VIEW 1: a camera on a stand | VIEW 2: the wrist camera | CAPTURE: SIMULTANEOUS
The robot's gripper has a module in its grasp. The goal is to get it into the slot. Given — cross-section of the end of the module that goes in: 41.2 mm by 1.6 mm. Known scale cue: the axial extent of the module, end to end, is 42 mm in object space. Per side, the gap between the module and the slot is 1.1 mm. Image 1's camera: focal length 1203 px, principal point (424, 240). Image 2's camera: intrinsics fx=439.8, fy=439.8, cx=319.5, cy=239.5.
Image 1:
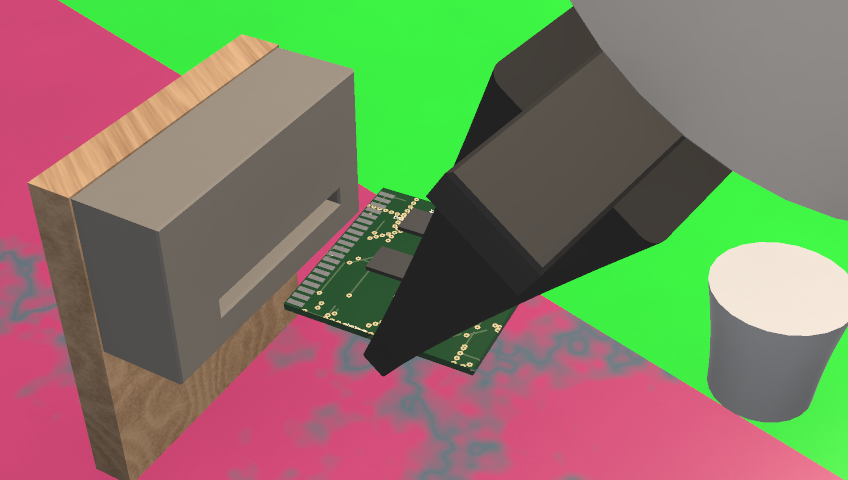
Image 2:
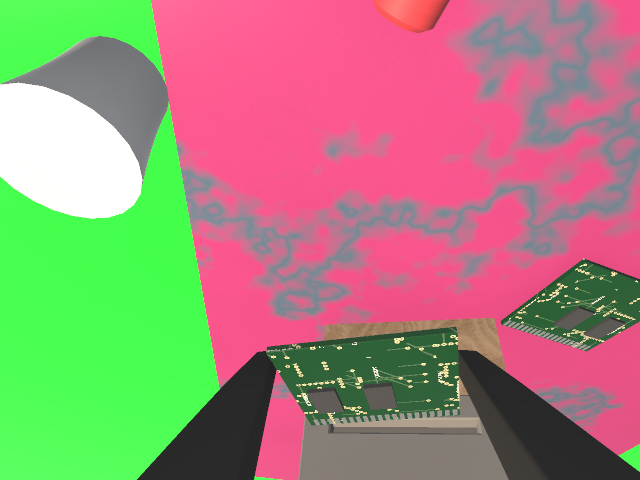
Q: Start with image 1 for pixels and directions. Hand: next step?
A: Twist the module 3.3° clockwise, as seen from its back end. Move the module 4.5 mm down in the image and 2.2 mm toward the camera. Then push it straight in.
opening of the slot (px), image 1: (283, 249)
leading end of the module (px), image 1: (335, 245)
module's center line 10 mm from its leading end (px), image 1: (377, 258)
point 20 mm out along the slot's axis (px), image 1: (364, 278)
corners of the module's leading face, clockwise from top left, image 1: (382, 187), (382, 193), (284, 308), (283, 302)
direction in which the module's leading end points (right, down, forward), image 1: [-0.89, -0.28, 0.36]
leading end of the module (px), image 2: (383, 417)
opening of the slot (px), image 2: (402, 425)
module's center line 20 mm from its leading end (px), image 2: (372, 385)
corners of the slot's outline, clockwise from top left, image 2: (330, 419), (477, 419), (480, 432), (329, 431)
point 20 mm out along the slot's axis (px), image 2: (397, 396)
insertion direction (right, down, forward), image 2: [0.19, 0.69, 0.70]
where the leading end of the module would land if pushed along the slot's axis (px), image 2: (386, 431)
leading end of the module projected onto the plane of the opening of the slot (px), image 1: (295, 230)

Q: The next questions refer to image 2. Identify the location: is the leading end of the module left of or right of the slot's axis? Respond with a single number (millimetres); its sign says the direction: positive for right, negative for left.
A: -4.9

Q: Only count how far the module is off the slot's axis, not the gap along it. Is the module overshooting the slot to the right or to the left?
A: left
